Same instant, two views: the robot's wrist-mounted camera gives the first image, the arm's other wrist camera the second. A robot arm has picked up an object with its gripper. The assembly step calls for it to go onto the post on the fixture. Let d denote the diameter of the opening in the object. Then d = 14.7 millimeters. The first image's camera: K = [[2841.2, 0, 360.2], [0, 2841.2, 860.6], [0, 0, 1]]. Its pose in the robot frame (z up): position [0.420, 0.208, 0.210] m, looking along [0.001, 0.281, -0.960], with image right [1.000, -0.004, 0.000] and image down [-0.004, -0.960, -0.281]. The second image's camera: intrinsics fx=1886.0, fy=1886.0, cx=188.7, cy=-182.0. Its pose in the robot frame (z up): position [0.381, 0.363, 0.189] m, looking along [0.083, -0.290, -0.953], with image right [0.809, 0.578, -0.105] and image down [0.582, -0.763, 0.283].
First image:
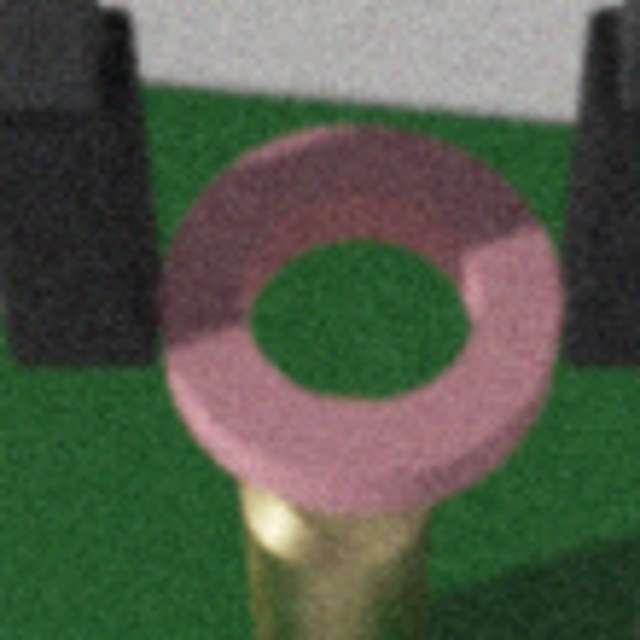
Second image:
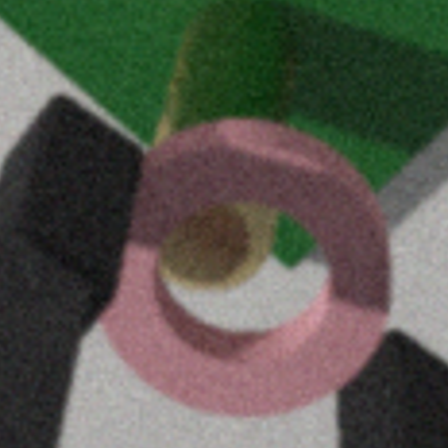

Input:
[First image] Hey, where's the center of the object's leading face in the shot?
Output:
(360, 339)

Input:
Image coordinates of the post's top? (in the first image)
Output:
(337, 470)

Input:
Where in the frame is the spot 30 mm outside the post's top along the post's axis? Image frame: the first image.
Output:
(333, 248)

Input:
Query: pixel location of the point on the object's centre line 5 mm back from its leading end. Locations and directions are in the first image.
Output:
(361, 299)

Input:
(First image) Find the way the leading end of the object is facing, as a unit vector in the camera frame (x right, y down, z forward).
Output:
[-0.01, 0.32, 0.95]

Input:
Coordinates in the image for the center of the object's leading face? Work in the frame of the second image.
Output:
(243, 253)

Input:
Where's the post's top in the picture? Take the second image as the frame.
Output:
(201, 241)

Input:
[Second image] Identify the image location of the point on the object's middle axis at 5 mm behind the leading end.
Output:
(241, 282)

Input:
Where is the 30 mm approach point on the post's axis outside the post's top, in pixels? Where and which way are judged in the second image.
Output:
(161, 440)

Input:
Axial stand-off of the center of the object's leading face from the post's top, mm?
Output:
8.1 mm

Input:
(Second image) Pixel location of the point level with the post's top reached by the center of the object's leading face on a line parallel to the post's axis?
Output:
(250, 208)

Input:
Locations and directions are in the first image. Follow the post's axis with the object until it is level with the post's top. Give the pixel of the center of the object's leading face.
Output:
(360, 395)

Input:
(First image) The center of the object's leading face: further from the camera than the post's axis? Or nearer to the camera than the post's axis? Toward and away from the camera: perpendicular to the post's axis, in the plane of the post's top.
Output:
further

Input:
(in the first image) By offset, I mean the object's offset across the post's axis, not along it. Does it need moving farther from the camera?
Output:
No.
